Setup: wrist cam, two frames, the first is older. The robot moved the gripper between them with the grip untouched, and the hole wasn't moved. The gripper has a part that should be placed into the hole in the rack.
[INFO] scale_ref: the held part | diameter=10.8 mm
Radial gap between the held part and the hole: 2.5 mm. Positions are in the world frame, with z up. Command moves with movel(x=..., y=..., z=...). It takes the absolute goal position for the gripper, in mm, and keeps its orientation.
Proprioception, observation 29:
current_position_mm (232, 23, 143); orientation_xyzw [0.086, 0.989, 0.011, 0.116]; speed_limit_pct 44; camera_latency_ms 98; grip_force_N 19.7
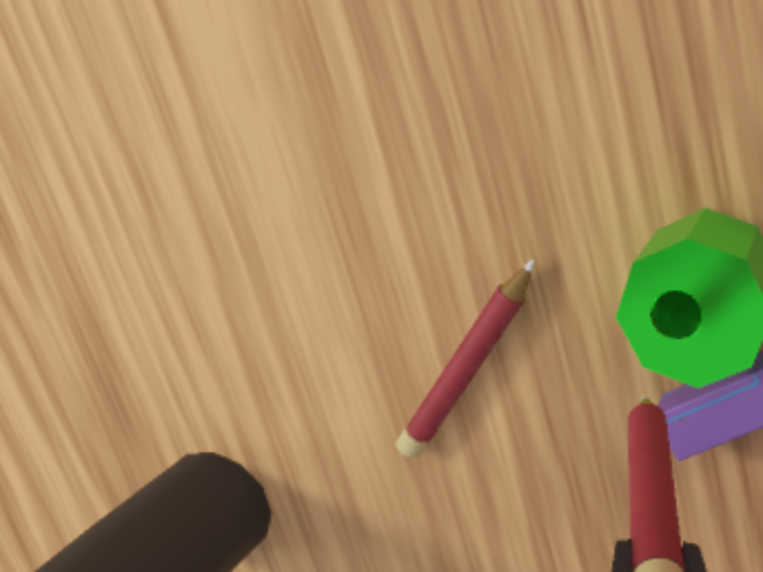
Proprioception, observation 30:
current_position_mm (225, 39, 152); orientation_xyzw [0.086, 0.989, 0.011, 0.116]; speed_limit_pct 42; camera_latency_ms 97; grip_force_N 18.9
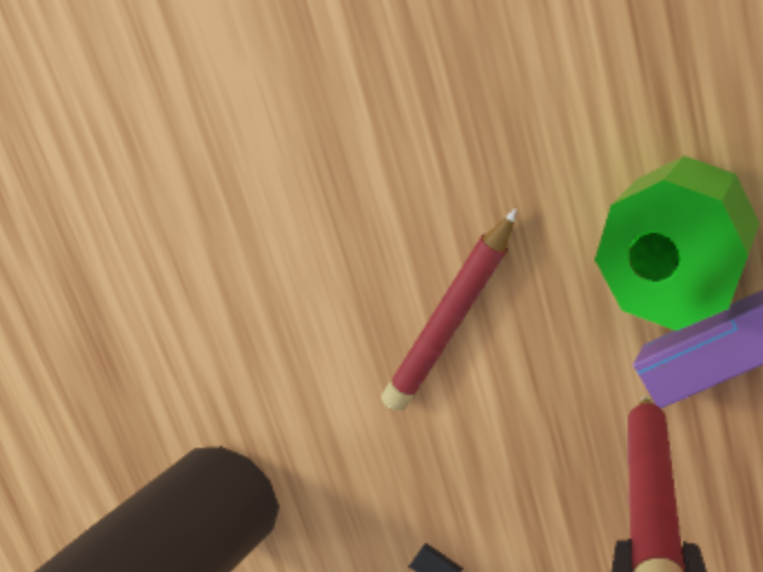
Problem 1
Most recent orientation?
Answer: [0.086, 0.989, 0.011, 0.116]

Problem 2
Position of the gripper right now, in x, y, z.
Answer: (225, 39, 152)

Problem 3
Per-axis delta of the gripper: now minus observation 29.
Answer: (-7, 16, 9)

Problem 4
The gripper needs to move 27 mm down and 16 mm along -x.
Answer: movel(x=209, y=39, z=125)
